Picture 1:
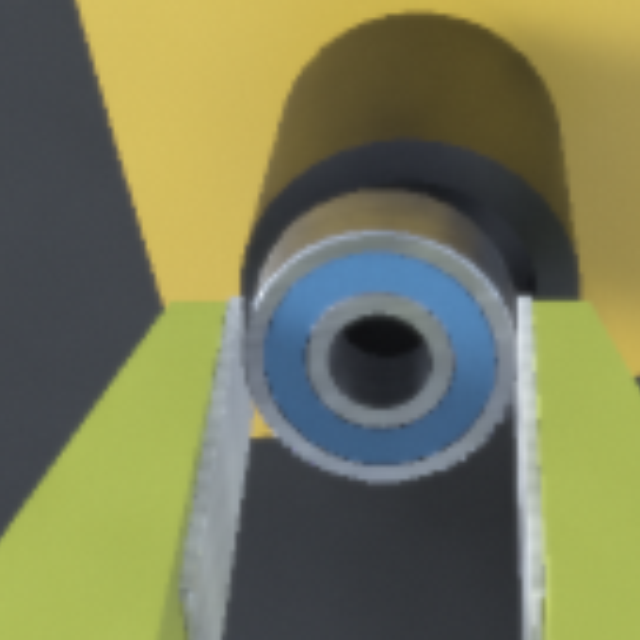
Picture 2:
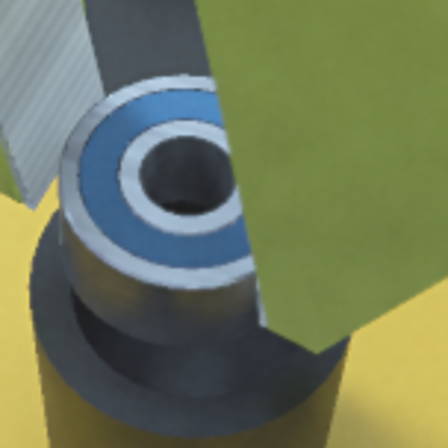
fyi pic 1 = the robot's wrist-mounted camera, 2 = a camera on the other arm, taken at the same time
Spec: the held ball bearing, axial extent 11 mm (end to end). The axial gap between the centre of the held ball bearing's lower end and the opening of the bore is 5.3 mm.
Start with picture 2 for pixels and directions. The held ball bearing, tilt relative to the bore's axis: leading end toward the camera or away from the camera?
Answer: toward

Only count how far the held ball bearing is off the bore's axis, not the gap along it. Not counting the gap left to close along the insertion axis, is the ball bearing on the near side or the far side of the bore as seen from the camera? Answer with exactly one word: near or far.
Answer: far

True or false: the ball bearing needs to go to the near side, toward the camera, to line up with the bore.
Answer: True
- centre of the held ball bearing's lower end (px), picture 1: (385,312)
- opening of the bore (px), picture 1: (409,299)
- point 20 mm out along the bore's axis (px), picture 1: (402,407)
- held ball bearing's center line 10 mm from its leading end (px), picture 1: (380,358)
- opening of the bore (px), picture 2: (192,284)
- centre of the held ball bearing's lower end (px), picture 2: (182,239)
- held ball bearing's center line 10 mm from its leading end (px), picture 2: (187,180)
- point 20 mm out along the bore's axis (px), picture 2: (197,179)
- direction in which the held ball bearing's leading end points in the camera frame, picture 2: [0.00, 0.55, 0.83]
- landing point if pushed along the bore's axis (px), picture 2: (181,265)
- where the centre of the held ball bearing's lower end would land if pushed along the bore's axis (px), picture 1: (388,286)

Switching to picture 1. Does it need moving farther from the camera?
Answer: Yes.

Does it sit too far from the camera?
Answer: No.
